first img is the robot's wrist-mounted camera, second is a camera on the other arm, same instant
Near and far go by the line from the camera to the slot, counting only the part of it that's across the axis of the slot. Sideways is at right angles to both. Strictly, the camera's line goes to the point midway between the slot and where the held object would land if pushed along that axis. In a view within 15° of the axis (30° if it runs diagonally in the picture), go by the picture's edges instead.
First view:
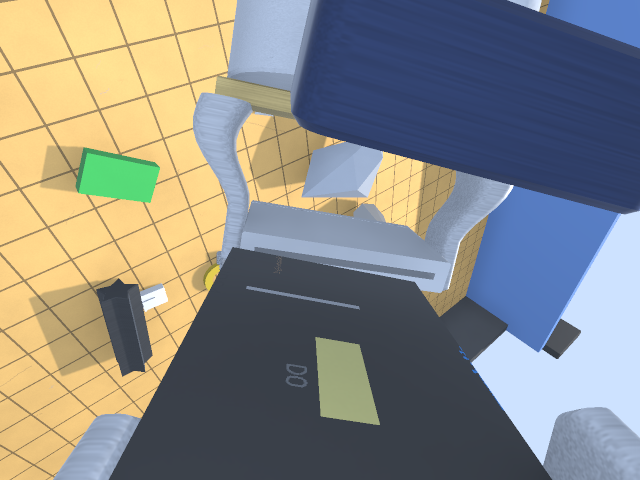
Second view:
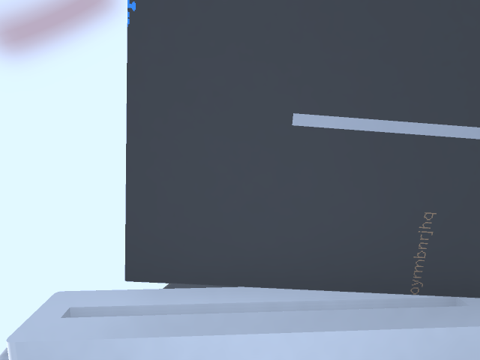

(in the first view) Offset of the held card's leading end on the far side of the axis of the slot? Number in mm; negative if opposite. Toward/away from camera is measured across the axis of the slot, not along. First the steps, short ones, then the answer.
The first view: leading end at [325, 265], slot at [347, 264]
The second view: leading end at [319, 289], slot at [272, 306]
Let g be the gap along the axis, d the offset away from the first view's camera, and s the offset to the right in the first view
s ≈ -6.3 mm
In the first view it looks -2.1 mm out along the axis: 0.43 g + 0.9 d + 0.06 s = -2.1
In the second view it looks 2.8 mm out along the axis: 0.83 g + 0.4 d - 0.38 s = 2.8
Solving: g = 1.8 mm, d = -2.8 mm
=> -2.8
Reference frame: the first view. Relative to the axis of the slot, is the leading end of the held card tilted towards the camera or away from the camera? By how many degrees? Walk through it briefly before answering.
If it were straight, the held card would be seen about 24° from end-on
It's seen about 23° from end-on
Its back end leans 24 - 23 = 1° towards the camera, so its leading end points away from the camera
=> away, 1°
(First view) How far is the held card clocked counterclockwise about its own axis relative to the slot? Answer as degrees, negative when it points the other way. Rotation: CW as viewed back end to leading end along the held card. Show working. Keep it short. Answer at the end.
Across its leading end, its midline runs from [237, 249] to [409, 282]
Matched to the slot, that would run from [237, 251] to [410, 280]
So it's rolled about 1° clockwise
=> -1
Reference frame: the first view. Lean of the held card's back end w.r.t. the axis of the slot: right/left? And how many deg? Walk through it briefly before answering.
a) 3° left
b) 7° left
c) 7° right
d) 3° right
Leading end at [325, 265]
50 mm back along its center line: [345, 385]
If it were straight, that would be at [364, 388]
The difference has a component of 16.0 px left
At about 6.23 px/mm, that's 16.0 / 6.23 = 2.6 mm
Its back end leans asin(2.6 / 50) = 3° that way, so its leading end points right
=> a
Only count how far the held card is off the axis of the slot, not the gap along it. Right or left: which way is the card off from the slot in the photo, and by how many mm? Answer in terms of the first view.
Left, 6.3 mm
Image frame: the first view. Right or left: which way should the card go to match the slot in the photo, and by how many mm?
Right, 6.3 mm
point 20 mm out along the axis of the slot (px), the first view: [362, 295]
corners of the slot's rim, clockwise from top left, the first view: [255, 246], [434, 273], [432, 279], [254, 254]
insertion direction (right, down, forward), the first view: [-0.09, -0.32, 0.94]
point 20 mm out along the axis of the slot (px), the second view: [277, 161]
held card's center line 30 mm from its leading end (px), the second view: [348, 67]
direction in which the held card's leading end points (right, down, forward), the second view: [-0.07, 0.99, 0.15]
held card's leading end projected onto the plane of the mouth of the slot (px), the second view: [319, 301]
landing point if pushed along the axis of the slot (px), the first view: [324, 263]
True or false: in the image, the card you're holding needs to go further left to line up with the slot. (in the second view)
True
